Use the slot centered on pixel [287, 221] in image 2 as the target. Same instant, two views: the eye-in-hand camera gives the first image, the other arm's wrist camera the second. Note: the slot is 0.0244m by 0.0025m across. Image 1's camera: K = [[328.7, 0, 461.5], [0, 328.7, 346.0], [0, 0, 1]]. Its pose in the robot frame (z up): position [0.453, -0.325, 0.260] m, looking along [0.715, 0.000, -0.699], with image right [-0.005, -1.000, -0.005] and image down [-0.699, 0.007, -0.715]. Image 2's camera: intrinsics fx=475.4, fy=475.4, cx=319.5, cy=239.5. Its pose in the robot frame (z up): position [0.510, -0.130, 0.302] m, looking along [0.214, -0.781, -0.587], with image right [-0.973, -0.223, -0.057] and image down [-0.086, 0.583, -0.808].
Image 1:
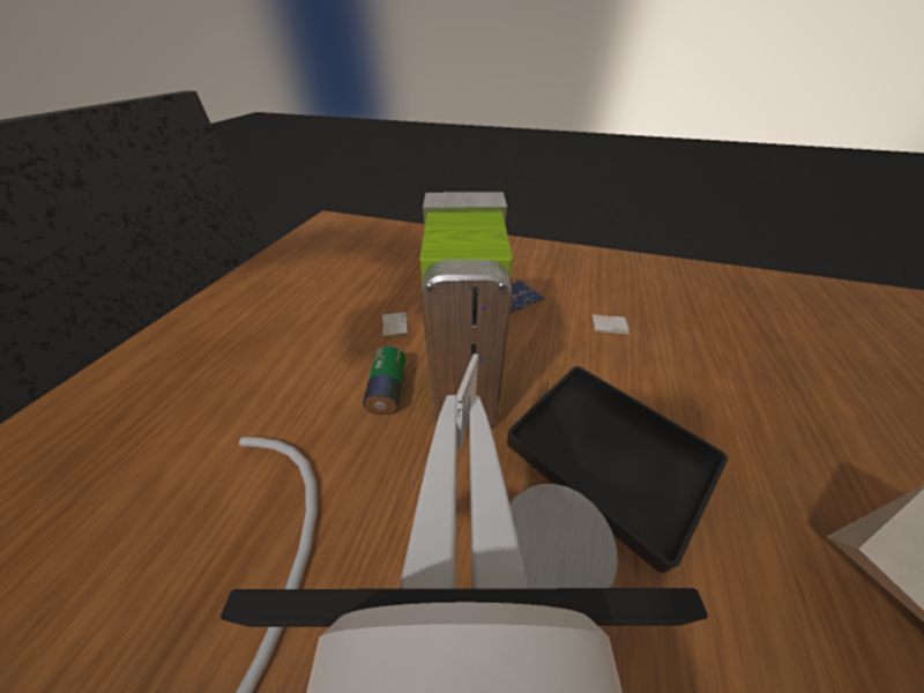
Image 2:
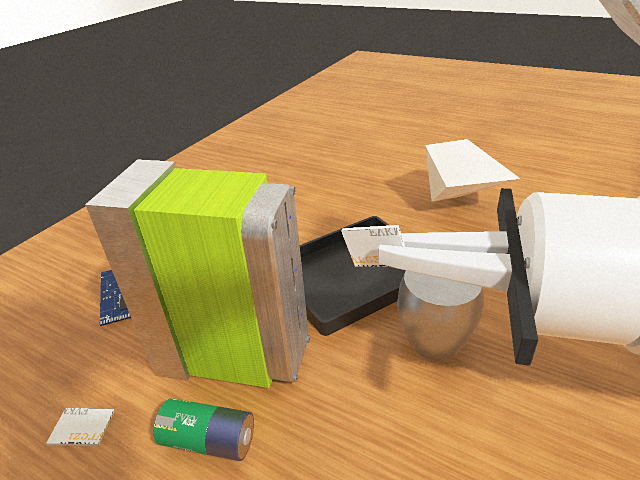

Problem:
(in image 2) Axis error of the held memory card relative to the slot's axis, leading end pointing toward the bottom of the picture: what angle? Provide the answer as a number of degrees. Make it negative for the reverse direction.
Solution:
7
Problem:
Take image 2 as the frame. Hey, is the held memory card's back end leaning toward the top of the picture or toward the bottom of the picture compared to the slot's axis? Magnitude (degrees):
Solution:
7° up
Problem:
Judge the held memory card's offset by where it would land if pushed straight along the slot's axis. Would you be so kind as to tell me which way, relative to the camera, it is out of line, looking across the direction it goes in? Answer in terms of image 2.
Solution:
Away from the camera
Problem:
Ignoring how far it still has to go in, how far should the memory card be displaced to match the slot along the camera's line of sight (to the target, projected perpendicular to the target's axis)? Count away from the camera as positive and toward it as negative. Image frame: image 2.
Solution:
-7.2 mm
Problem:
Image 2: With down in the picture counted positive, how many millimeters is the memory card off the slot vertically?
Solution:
11.4 mm
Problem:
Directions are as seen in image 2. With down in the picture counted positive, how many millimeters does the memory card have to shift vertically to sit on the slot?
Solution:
-11.4 mm
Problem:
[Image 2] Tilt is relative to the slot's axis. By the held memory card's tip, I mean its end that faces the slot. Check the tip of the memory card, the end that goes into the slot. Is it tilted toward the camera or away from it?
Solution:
Away from it
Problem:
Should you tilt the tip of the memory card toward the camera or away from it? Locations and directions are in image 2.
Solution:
toward
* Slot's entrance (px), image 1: (475, 308)
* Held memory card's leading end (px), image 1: (474, 377)
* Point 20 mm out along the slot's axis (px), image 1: (476, 335)
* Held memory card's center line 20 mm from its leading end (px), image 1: (465, 403)
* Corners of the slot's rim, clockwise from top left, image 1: (472, 287), (478, 287), (476, 326), (472, 326)
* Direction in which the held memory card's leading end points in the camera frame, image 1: [0.21, -0.43, 0.88]
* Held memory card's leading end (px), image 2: (348, 247)
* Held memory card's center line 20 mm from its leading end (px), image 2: (382, 246)
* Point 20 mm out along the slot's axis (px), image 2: (323, 224)
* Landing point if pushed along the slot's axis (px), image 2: (289, 242)
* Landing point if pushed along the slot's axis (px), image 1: (472, 328)
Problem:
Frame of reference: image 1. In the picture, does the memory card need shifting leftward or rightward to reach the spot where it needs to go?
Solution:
It needs shifting rightward.
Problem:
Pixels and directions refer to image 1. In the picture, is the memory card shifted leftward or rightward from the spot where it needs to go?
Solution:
It's shifted leftward.
